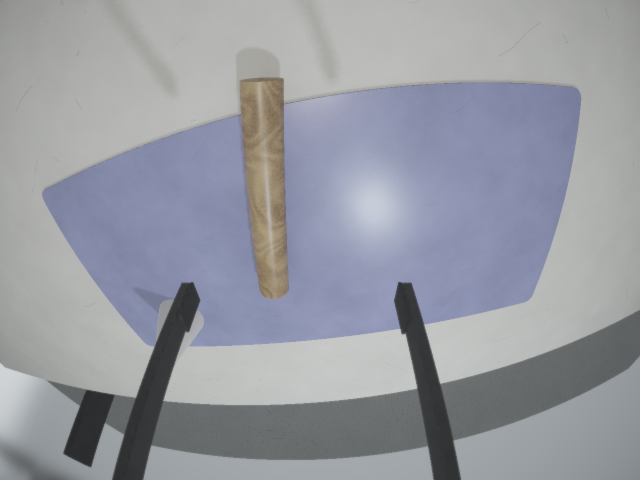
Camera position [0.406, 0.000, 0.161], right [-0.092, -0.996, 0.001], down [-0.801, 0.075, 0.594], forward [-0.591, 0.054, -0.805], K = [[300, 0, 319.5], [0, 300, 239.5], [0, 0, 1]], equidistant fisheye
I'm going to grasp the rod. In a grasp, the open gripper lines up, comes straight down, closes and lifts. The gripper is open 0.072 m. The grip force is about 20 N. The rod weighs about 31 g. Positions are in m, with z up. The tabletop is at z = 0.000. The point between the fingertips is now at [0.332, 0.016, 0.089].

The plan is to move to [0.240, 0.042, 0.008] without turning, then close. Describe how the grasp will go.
The fingers miss it, and close on air.
